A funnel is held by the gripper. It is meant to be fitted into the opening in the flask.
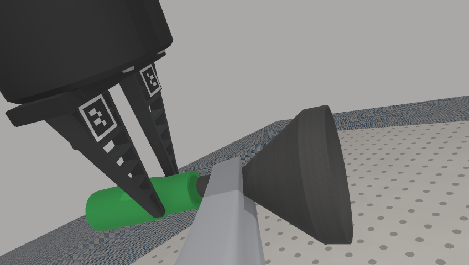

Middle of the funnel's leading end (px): [202, 186]
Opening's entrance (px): [196, 189]
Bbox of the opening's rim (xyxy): [189, 174, 203, 203]
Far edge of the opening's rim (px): [202, 187]
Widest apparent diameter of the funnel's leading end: 21 px
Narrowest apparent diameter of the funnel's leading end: 11 px
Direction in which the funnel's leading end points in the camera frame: [-0.89, 0.17, 0.42]
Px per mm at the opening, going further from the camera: 0.8
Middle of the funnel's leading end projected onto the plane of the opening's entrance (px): [194, 188]
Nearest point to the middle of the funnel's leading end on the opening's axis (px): [203, 187]
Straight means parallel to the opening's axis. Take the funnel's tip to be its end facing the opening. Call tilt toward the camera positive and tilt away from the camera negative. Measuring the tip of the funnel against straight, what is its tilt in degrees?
-7°
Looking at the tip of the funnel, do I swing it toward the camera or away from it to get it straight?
Toward
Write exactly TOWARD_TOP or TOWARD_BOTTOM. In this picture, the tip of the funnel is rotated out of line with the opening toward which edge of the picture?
TOWARD_TOP
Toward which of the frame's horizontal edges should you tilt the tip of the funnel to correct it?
Toward the bottom edge
